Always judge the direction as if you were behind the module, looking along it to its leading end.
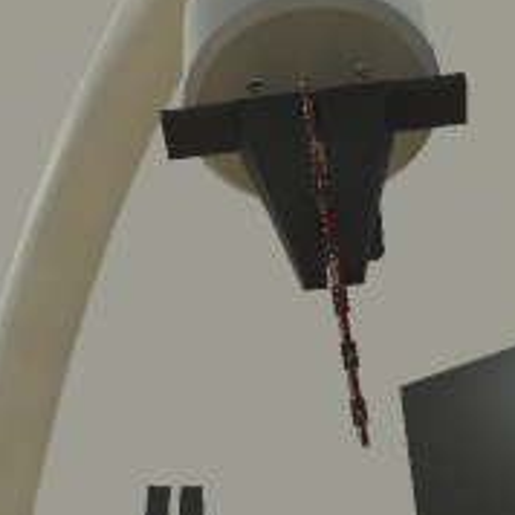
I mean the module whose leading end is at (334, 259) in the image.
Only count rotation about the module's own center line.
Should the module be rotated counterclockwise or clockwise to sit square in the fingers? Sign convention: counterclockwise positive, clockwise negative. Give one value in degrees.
3.2

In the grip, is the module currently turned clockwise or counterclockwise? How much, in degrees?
clockwise, 3.2°
